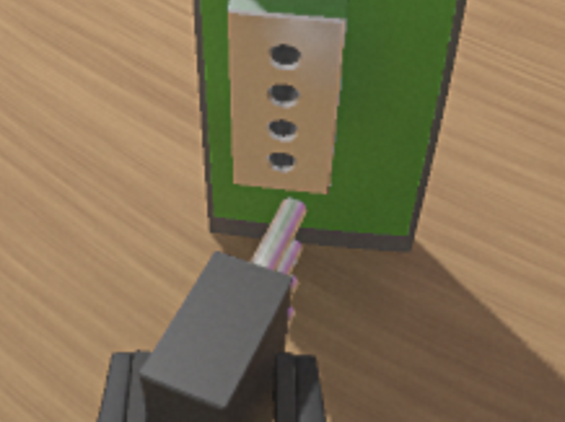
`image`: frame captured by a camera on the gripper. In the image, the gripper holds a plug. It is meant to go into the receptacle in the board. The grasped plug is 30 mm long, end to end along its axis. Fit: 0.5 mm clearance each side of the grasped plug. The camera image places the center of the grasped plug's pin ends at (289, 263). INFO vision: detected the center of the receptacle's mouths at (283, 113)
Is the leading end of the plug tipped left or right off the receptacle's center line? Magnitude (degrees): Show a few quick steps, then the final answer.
Leading end at (289, 263)
20 mm back along its center line: (225, 384)
If it were straight, that would be at (266, 399)
The difference has a component of 43.1 px left
At about 8.7 px/mm, that's 43.1 / 8.7 = 5.0 mm
Its rear end leans asin(5.0 / 20) = 14° that way, so its leading end points right
Answer: 14 deg right
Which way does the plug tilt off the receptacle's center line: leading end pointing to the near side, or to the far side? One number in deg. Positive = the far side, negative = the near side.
4
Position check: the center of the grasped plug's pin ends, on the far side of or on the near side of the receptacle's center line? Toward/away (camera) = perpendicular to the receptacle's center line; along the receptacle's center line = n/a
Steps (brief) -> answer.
Leading end at (289, 263), receptacle at (283, 113)
Gap along the axis ≈ 24.5 mm
Pushed straight in, it lands at (310, 125)
Its miss has a component of 7.8 px to the far side
Scale that way ≈ 4.29 px/mm
Offset = 7.8 / 4.29 = 1.8 mm
Answer: far side
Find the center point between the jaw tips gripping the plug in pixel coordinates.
(214, 372)
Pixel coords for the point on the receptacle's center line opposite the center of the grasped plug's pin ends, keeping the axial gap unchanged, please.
(257, 251)
